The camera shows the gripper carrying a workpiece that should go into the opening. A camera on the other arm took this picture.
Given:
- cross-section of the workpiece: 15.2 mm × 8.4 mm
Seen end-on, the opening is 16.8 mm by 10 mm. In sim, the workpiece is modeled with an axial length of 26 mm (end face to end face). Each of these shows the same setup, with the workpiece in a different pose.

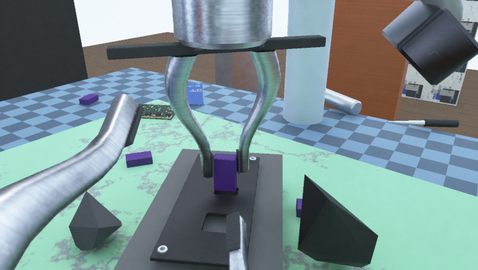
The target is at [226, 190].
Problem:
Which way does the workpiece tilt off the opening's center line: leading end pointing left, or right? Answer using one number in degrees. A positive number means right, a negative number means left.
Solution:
0

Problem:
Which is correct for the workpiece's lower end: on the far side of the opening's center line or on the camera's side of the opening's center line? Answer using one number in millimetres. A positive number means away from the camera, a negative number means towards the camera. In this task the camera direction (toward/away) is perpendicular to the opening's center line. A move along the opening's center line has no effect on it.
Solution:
-0.1

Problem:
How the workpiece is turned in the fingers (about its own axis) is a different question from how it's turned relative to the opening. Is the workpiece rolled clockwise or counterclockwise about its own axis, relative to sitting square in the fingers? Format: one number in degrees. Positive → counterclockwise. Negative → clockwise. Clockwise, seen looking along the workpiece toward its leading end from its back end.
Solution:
-23

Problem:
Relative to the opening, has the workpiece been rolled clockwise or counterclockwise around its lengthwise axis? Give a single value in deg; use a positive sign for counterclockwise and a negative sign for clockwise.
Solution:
0

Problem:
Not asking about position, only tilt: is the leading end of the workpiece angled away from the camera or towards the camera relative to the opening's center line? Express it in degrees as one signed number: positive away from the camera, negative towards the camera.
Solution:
0

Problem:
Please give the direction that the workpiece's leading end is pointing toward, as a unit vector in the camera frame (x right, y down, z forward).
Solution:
[-0.01, 0.91, 0.42]

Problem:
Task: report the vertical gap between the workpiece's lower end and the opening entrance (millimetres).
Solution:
2.3 mm

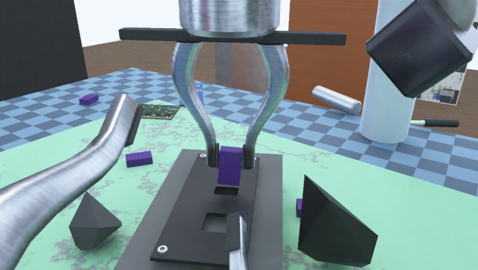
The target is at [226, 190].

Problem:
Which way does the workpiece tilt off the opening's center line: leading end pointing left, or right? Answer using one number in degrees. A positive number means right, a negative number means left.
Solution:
-5

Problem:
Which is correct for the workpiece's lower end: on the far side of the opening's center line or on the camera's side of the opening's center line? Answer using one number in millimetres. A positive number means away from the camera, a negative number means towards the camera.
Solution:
-2.0

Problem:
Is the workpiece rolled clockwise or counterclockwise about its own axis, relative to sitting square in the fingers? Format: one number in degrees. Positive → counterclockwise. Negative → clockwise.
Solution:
3

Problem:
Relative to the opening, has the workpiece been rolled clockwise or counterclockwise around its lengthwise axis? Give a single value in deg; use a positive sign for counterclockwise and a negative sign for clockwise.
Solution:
3

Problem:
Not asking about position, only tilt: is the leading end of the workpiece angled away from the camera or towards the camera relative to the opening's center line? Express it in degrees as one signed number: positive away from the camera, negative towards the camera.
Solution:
-2

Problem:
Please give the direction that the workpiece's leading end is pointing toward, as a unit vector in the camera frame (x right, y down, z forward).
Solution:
[-0.08, 0.92, 0.38]

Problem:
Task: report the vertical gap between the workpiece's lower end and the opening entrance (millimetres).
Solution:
8.5 mm

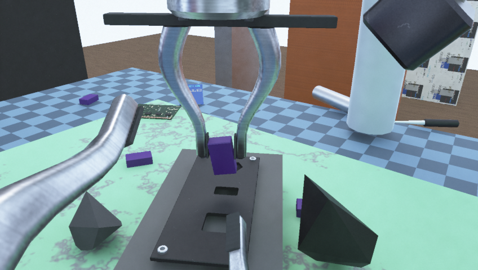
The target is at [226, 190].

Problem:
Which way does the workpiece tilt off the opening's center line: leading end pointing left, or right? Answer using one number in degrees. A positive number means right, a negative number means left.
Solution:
9

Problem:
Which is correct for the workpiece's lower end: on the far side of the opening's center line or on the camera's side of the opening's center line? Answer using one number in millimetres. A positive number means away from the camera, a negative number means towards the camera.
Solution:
-2.1

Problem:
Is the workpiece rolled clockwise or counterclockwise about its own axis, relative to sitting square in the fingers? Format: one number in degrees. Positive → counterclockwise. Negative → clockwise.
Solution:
0

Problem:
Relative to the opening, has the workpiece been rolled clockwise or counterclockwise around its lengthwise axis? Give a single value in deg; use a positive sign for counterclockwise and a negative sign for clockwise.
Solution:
3

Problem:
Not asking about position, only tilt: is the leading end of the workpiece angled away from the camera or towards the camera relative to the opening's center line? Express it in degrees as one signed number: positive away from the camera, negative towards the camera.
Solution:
6

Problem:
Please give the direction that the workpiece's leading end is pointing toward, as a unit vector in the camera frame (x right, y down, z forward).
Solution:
[0.14, 0.84, 0.52]

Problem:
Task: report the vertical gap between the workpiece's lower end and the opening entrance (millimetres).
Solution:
17.6 mm

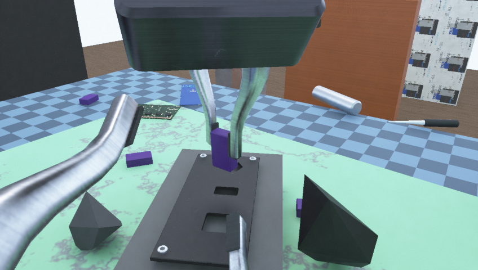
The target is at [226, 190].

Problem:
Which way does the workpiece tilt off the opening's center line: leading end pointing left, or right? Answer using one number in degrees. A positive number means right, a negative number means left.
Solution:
2

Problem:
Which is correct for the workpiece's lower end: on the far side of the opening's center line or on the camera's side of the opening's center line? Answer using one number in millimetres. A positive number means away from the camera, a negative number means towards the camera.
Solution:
-6.1

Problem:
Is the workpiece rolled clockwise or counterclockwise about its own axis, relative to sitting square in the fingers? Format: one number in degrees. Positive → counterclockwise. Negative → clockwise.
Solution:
15

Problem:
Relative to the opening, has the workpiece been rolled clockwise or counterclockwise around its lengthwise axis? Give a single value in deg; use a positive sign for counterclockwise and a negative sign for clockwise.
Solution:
-29

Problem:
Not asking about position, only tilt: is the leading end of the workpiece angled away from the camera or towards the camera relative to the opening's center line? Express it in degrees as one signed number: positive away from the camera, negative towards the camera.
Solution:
1

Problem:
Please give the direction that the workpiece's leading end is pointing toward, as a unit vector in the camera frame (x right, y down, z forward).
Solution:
[0.03, 0.90, 0.44]

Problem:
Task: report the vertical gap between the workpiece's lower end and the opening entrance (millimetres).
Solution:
23.3 mm

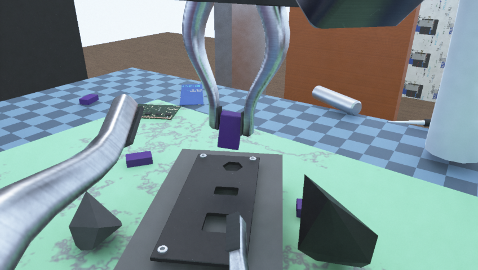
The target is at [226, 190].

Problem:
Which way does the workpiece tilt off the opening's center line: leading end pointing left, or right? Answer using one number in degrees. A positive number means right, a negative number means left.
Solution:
-7

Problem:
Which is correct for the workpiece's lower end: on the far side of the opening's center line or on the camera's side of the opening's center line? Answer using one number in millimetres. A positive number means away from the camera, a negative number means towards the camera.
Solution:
14.9

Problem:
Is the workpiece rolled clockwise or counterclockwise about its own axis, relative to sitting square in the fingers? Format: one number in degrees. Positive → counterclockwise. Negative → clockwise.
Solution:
23

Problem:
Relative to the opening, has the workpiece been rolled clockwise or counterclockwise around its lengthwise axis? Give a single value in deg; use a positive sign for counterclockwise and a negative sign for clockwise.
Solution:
2

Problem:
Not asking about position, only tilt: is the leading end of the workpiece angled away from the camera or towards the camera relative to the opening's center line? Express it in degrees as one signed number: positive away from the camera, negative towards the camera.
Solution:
1

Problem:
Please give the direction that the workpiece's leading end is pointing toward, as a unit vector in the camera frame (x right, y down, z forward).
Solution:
[-0.12, 0.89, 0.44]

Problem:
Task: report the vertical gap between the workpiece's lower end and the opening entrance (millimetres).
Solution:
27.7 mm
